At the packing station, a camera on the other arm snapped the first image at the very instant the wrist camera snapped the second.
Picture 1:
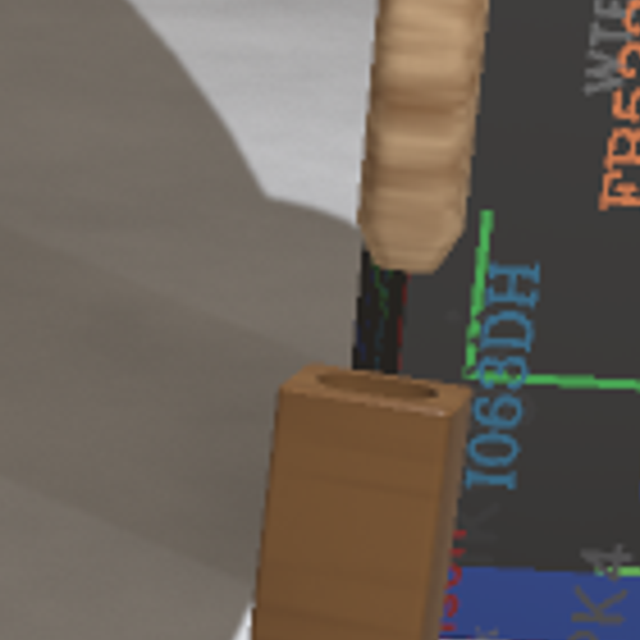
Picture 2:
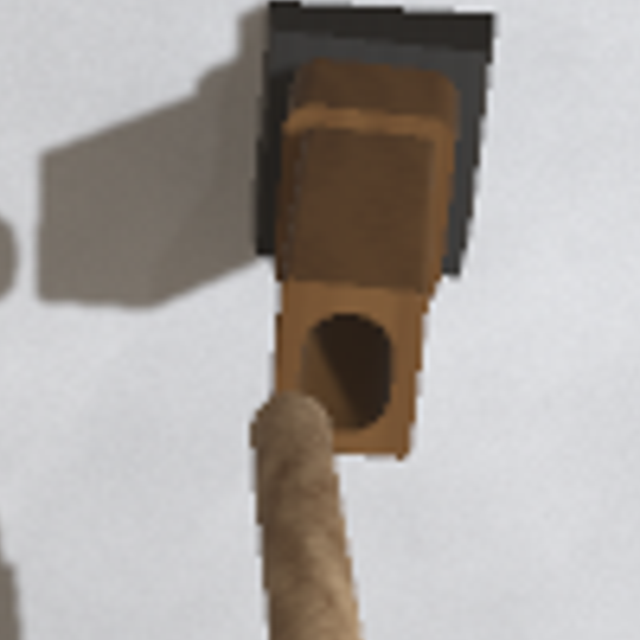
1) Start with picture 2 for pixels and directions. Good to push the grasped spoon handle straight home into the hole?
No. Swing the grasped spoon handle's tail end 7° left, pivoting on its leading end. Turn it 6° clockwise, as seen from its tail end. Move the grasped spoon handle 0.44 cm right. Then slide it straight in.
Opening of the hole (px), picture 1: [376, 386]
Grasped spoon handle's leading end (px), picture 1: [405, 264]
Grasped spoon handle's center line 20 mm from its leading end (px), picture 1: [427, 55]
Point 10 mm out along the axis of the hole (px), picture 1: [390, 281]
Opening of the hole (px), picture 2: [346, 373]
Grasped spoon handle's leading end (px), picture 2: [287, 423]
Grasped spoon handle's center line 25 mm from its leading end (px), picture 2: [308, 584]
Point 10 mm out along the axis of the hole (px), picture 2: [340, 427]
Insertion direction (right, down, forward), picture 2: [0.01, -0.50, 0.86]
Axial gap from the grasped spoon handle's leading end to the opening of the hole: 1.10 cm
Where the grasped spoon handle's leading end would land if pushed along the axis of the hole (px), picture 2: [296, 363]
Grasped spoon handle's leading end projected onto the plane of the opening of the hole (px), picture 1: [391, 378]
